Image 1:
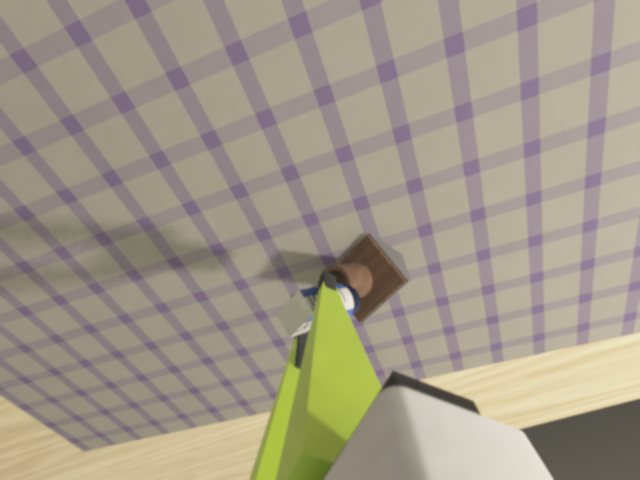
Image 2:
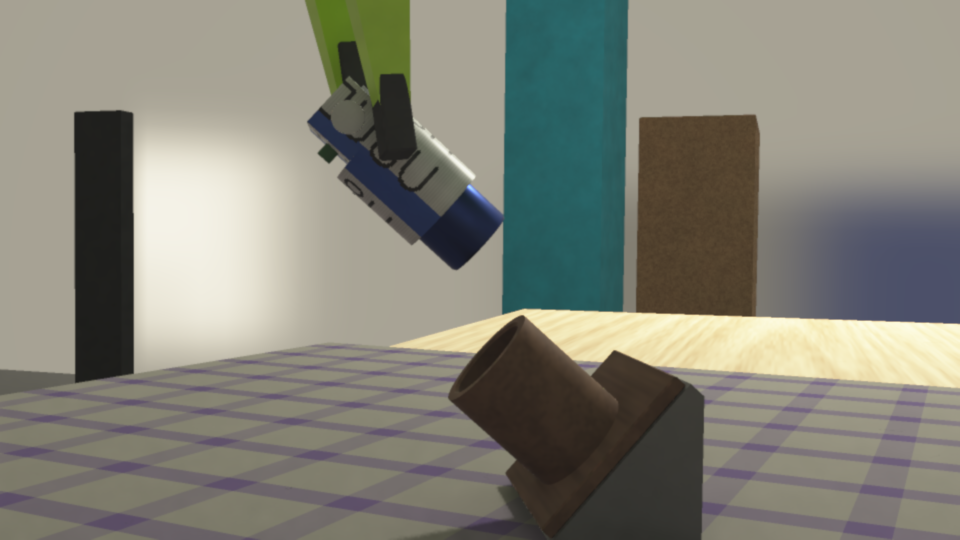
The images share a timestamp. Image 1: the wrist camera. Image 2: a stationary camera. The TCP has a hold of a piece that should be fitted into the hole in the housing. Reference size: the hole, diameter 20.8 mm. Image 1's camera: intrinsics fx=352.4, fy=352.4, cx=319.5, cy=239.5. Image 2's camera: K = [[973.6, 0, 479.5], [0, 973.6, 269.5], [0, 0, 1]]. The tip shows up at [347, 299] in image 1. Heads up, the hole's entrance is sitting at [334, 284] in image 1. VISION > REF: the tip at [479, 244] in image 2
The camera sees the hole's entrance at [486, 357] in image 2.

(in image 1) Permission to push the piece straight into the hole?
No. Shift the piece 11.7 mm toward the top of the picture and 20.4 mm further from the camera. Then slide it straight in.
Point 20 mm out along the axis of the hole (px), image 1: [316, 287]
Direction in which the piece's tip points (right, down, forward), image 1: [0.60, -0.01, 0.80]
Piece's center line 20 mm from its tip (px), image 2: [420, 189]
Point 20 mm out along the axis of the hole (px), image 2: [423, 300]
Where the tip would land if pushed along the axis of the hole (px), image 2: [531, 291]
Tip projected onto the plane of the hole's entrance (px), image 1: [362, 296]
